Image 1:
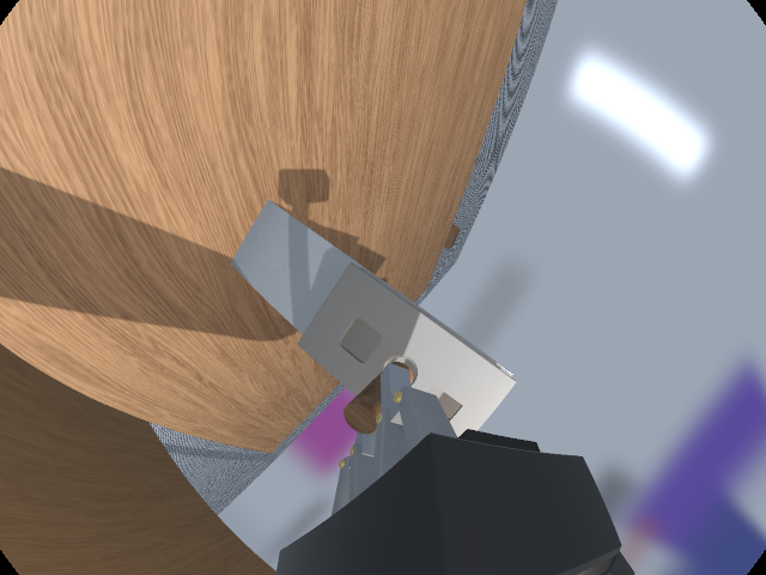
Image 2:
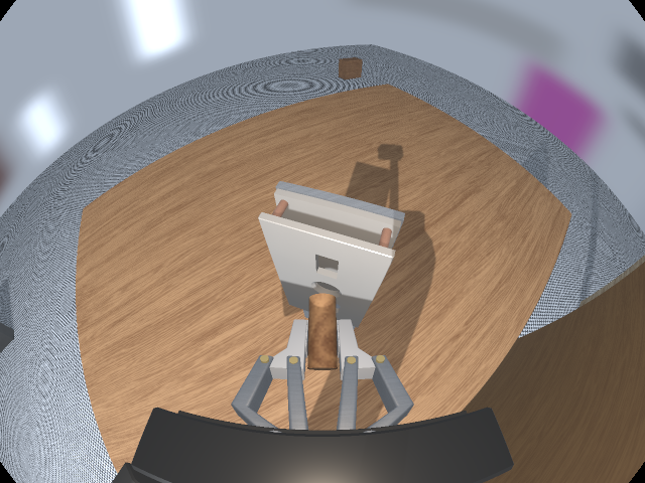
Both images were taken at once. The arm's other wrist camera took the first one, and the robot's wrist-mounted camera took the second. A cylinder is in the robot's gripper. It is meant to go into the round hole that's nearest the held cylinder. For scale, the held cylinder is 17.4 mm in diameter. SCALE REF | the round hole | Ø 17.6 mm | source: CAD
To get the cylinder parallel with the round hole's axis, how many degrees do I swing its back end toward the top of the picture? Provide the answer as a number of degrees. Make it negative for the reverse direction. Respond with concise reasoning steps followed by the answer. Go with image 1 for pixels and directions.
Leading end at [399, 375]
30 mm back along its center line: [375, 401]
If it were straight, that would be at [385, 386]
The difference has a component of 16.7 px toward the bottom of the picture
At about 1.95 px/mm, that's 16.7 / 1.95 = 8.6 mm
Its back end leans asin(8.6 / 30) = 17° that way, so its leading end points toward the top of the picture
Final answer: 17
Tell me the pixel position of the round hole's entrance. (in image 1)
[400, 371]
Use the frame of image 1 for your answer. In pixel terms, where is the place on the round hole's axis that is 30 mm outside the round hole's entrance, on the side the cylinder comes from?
[387, 382]
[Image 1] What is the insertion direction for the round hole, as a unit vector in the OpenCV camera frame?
[0.27, 0.11, 0.96]
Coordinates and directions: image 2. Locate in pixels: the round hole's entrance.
[326, 289]
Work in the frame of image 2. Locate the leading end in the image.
[322, 298]
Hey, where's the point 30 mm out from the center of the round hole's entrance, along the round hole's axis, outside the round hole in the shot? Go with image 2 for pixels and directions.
[310, 330]
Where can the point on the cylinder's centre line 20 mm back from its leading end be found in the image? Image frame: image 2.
[322, 328]
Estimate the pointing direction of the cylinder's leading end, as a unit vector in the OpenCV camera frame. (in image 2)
[0.00, -0.82, 0.58]
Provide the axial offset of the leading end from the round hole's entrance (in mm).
7.2
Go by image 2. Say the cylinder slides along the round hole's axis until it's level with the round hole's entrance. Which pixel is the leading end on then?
[326, 289]
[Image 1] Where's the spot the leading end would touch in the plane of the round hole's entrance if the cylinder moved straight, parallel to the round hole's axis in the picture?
[401, 373]
